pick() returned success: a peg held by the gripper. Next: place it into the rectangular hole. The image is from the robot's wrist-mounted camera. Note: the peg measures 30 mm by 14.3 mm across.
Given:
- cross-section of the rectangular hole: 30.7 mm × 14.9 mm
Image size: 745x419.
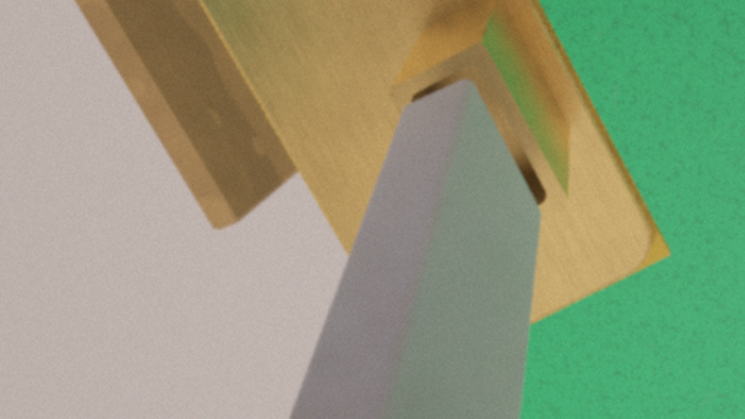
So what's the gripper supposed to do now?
Swing the peg's back end 6.1° toward the top of the picture, pivoting on its leading end. Move the peg 3 mm toward the bottom of the picture. Then push it straight in.

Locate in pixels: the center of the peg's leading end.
[472, 164]

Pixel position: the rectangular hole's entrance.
[479, 148]

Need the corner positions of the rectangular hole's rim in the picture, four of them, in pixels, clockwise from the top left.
[407, 97], [475, 61], [550, 199], [483, 233]

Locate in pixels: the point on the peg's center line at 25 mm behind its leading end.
[461, 215]

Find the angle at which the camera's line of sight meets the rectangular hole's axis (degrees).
13.8

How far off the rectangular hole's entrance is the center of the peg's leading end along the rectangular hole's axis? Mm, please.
Hard to tell from nearly end-on: about 11 to 45 mm. A look from the side would settle it.

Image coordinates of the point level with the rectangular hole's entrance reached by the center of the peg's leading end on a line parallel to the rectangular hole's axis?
[479, 135]
